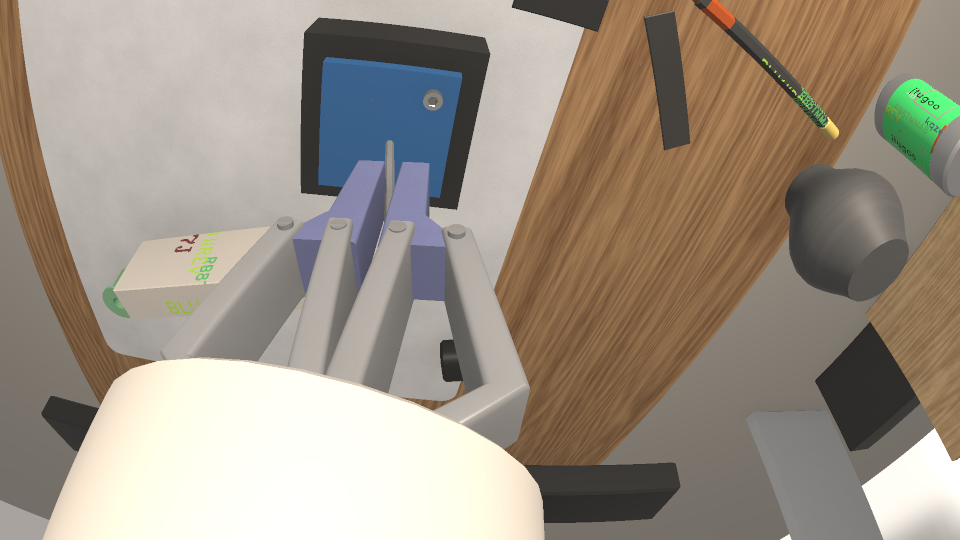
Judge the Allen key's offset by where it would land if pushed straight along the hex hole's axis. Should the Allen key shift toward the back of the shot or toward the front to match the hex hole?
Toward the front
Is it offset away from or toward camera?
Away
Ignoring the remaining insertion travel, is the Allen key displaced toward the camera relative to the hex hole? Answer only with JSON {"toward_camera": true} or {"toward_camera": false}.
{"toward_camera": false}
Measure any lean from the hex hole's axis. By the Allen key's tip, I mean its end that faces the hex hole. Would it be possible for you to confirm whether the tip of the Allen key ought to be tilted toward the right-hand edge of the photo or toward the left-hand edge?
It ought to be tilted toward the right-hand edge.
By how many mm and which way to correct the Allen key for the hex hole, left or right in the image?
14.9 mm right
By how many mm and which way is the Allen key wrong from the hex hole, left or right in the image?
14.9 mm left
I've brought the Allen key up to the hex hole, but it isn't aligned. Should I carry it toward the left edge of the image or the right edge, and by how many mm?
The right edge, 14.9 mm
